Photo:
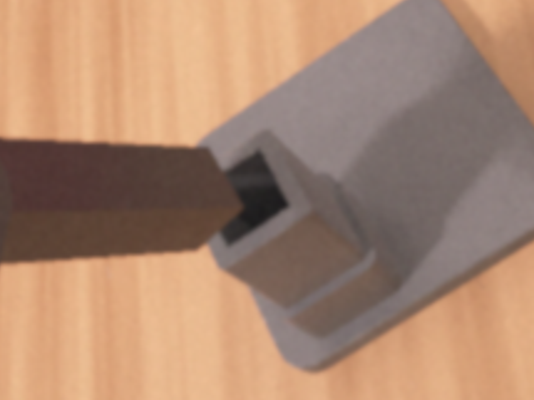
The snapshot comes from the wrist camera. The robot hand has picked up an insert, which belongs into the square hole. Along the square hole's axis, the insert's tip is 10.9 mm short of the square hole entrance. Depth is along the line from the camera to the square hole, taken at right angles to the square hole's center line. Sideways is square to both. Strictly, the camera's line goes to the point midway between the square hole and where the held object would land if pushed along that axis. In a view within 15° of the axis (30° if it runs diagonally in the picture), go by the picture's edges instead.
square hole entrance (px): [243, 197]
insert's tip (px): [204, 199]
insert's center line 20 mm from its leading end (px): [122, 200]
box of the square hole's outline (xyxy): [199, 148, 289, 247]
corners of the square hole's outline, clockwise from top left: [199, 189], [258, 148], [289, 206], [227, 247]
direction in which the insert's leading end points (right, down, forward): [0.64, 0.04, 0.76]
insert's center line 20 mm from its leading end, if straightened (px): [146, 157]
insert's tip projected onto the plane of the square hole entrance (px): [232, 219]

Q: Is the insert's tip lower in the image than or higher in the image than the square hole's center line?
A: lower

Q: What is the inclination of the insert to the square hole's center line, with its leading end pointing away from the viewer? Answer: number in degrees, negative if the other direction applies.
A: 0

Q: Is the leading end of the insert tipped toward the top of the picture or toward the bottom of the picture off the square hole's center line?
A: up
